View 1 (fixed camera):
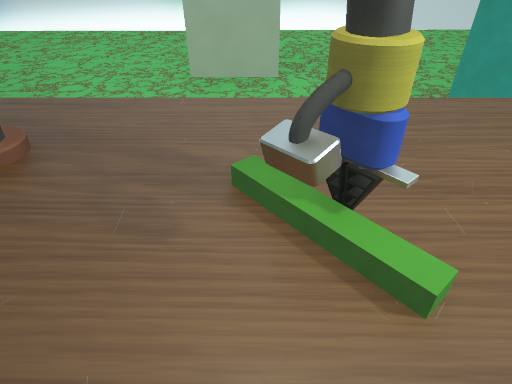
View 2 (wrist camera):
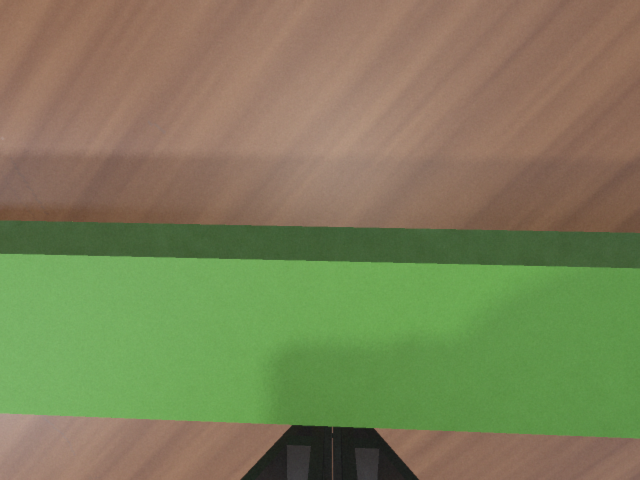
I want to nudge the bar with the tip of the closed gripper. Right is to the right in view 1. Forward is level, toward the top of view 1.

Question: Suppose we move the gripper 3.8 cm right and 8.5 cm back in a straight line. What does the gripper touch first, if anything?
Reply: The bar
